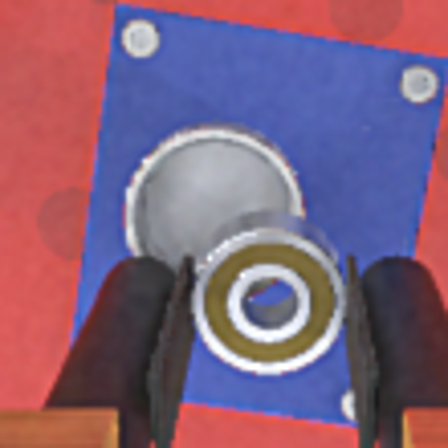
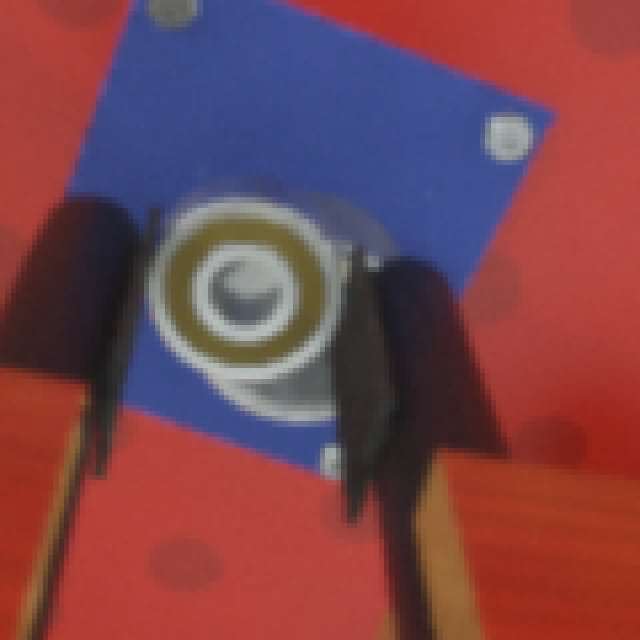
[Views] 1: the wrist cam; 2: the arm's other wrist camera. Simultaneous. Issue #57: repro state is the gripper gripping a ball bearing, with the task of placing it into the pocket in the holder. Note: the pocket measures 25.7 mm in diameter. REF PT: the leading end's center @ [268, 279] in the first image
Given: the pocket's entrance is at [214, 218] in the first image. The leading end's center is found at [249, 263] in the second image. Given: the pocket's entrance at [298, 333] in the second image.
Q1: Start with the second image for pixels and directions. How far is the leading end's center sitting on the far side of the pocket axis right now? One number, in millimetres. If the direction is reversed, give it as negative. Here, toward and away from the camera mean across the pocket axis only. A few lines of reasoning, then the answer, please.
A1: Leading end at [249, 263], pocket at [298, 333]
Gap along the axis ≈ 1.8 mm
Pushed straight in, it lands at [250, 257]
Its miss has a component of 70.3 px to the near side
Scale that way ≈ 6.26 px/mm
Offset = 70.3 / 6.26 = 11.2 mm
Answer: -11.2

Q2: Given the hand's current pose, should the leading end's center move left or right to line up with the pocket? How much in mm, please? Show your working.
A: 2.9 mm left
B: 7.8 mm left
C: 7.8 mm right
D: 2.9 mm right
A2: Leading end at [249, 263], pocket at [298, 333]
Gap along the axis ≈ 1.8 mm
Pushed straight in, it lands at [250, 257]
Its miss has a component of 56.4 px left
Scale that way ≈ 7.25 px/mm
Offset = 56.4 / 7.25 = 7.8 mm
Answer: C

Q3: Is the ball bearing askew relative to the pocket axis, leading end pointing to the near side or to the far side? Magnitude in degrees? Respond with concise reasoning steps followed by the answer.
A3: Leading end at [249, 263]
10 mm back along its center line: [245, 292]
If it were straight, that would be at [243, 300]
The difference has a component of 8.4 px to the near side
At about 6.78 px/mm, that's 8.4 / 6.78 = 1.2 mm
Its back end leans asin(1.2 / 10) = 7° that way, so its leading end points to the far side
Answer: 7 deg to the far side
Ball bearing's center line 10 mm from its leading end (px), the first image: [269, 302]
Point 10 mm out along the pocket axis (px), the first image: [212, 230]
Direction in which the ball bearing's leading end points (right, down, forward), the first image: [-0.04, -0.29, 0.96]
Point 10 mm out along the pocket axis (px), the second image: [295, 372]
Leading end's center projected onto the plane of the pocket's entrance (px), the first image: [267, 276]

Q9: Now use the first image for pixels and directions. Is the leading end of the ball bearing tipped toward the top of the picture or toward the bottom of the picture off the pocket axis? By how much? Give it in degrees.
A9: 7 deg up
